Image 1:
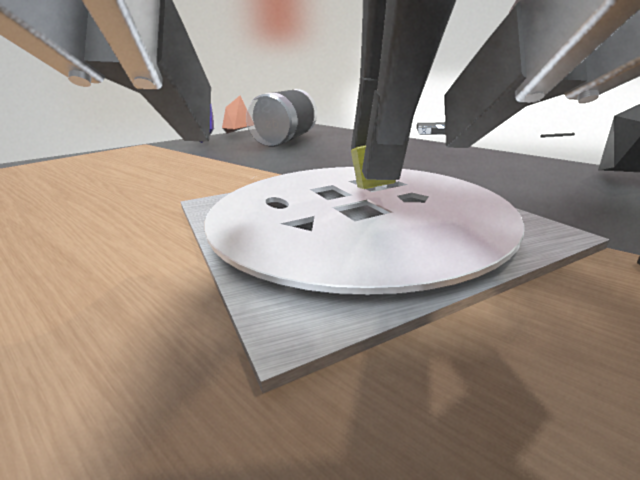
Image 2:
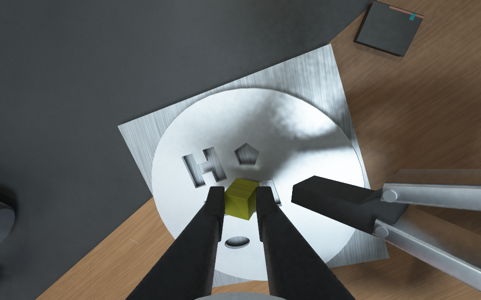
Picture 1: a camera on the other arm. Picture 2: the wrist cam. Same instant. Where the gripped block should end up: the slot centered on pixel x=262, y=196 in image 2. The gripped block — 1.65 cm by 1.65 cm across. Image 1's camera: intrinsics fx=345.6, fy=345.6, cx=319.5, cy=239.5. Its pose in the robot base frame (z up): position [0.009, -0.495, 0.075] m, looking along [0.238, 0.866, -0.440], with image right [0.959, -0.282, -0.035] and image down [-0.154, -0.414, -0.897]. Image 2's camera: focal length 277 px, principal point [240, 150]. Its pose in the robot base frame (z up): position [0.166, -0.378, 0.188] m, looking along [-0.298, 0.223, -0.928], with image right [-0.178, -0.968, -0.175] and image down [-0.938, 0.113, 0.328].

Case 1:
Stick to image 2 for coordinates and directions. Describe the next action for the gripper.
Tilt the gripped block's rear end 13 deg right and 11 deg closer to the camera, pivoting on its leading end. Twist it 21 deg counterclockwise, as seen from its rear end. Move the gripped block 10.5 mm right and 7.1 mm farther from the camera. Then guide it straight in.
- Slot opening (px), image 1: [361, 209]
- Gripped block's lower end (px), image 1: [375, 185]
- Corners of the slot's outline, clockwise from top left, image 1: [333, 207], [367, 199], [391, 212], [355, 220]
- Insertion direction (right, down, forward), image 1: [0.03, 0.90, 0.44]
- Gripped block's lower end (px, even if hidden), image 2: [248, 189]
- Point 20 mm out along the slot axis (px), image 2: [259, 211]
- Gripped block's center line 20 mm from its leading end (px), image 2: [235, 207]
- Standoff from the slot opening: 9.1 mm
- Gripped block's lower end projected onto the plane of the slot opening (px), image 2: [250, 183]
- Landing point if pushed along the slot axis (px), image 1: [375, 202]
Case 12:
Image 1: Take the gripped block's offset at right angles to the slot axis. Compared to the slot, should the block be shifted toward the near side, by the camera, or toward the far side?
Toward the near side, 10.7 mm.
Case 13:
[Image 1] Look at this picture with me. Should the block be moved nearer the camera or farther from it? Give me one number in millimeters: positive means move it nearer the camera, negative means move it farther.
+10.7 mm
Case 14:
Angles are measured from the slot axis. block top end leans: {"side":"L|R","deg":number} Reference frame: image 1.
{"side":"L","deg":11}
